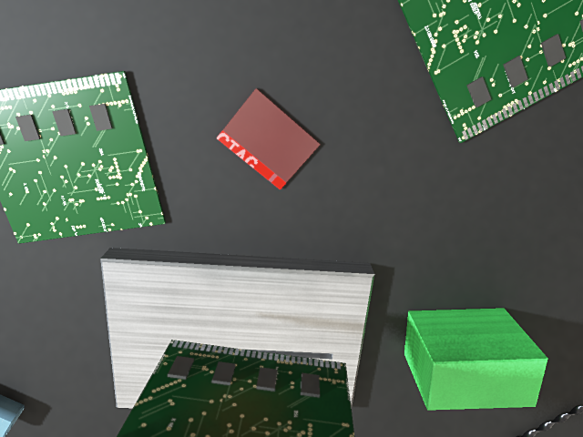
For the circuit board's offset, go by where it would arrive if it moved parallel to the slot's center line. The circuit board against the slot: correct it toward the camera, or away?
away

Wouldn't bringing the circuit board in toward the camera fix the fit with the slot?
No

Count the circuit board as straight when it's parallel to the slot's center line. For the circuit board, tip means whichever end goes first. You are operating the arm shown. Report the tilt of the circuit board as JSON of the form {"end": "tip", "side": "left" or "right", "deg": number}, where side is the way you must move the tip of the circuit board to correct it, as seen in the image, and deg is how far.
{"end": "tip", "side": "left", "deg": 4}

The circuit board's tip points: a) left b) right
b

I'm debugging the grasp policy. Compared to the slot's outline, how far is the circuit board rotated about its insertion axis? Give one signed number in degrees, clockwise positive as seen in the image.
2°

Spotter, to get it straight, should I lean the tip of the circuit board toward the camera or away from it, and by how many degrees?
Toward the camera, 4°

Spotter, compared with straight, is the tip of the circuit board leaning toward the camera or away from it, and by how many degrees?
Away from the camera, 4°

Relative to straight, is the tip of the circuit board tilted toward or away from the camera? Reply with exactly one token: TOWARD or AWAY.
AWAY
